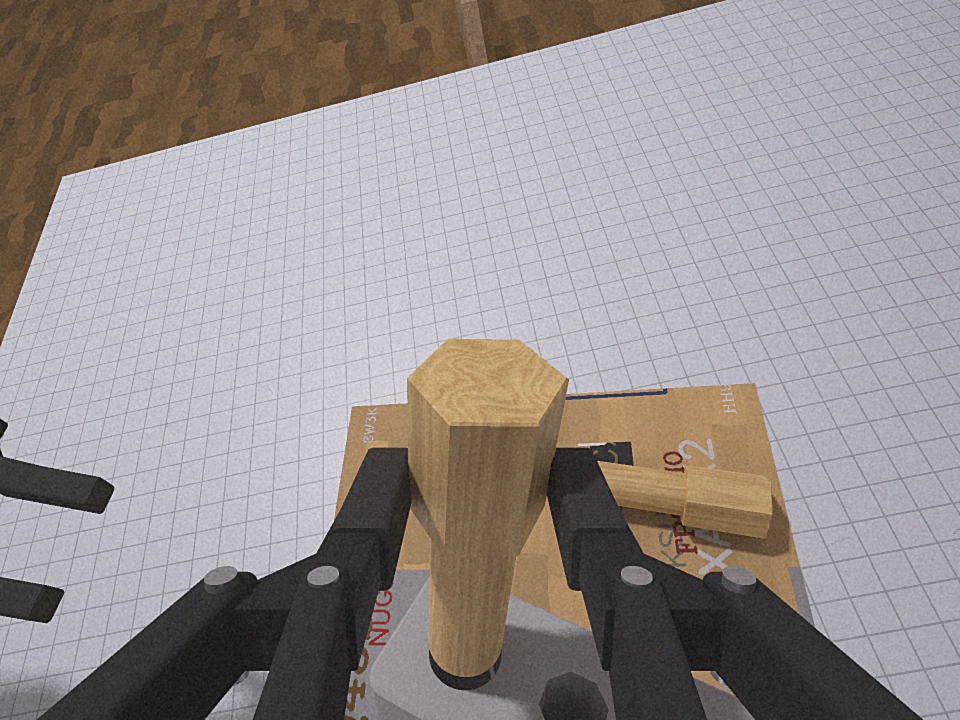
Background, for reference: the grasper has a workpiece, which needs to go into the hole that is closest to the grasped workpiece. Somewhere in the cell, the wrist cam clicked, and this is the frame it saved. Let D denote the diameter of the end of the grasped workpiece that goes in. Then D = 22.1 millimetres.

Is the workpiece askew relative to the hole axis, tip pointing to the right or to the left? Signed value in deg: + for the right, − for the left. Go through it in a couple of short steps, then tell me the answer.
Tip at (465, 639)
50 mm back along its center line: (475, 532)
If it were straight, that would be at (466, 531)
The difference has a component of 8.8 px to the right
At about 4.0 px/mm, that's 8.8 / 4.0 = 2.2 mm
Its tail end leans asin(2.2 / 50) = 3° that way, so its tip points to the left
=> -3
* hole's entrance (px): (465, 652)
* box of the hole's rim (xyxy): [429, 618, 501, 690]
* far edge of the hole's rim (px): (465, 618)
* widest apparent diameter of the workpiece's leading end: 74 px
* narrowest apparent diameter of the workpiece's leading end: 71 px
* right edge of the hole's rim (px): (501, 652)
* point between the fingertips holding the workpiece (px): (479, 473)
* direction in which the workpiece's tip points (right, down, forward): [-0.06, 0.81, 0.58]
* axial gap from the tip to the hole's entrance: 7.5 mm
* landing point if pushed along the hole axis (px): (465, 652)
